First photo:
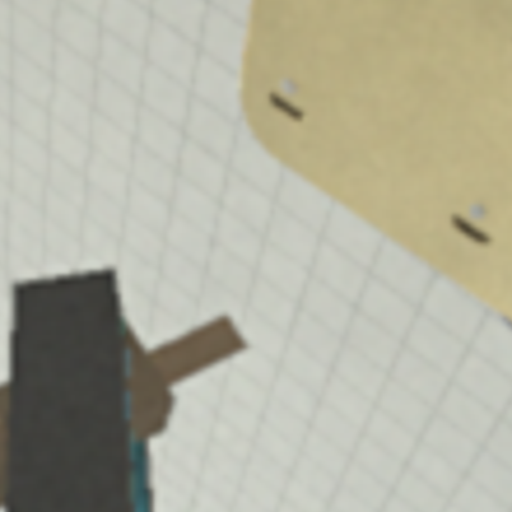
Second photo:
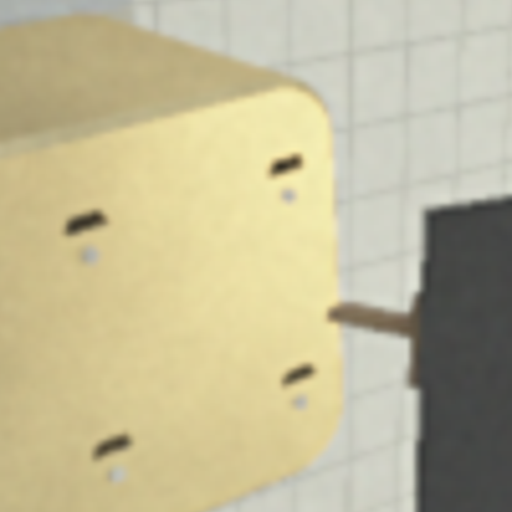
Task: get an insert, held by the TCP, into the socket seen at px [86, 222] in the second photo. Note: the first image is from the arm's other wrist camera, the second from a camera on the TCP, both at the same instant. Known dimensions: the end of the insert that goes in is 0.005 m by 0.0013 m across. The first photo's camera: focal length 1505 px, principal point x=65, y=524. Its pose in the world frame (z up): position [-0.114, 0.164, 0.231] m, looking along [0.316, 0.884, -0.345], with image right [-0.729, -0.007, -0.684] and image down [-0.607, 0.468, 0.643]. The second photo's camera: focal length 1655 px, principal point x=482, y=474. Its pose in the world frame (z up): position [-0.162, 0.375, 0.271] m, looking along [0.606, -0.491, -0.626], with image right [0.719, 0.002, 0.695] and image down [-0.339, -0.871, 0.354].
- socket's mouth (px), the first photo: x=469, y=231
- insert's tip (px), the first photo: x=237, y=332
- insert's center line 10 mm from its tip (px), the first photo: x=161, y=369
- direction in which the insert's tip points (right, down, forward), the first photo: [0.87, -0.45, 0.22]
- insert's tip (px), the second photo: x=337, y=310
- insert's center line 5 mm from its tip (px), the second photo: x=377, y=318
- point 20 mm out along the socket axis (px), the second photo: x=188, y=271
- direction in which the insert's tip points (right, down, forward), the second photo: [-0.88, -0.22, 0.43]
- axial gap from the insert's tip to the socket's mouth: 3.27 cm
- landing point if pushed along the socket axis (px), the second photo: x=160, y=229
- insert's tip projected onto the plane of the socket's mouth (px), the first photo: x=411, y=170
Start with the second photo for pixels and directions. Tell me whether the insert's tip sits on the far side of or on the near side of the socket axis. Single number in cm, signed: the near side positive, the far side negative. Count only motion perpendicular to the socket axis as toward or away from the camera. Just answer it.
-0.98
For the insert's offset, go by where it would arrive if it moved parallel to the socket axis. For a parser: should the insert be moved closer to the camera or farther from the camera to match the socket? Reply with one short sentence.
It should be moved closer to the camera.
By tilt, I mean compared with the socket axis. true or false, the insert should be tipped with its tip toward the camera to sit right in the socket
false
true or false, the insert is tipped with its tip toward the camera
true
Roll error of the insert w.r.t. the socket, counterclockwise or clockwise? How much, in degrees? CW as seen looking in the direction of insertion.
Hard to tell from this view: probably between 20° clockwise and 8° counterclockwise. I'd look again from closer, or from another side.
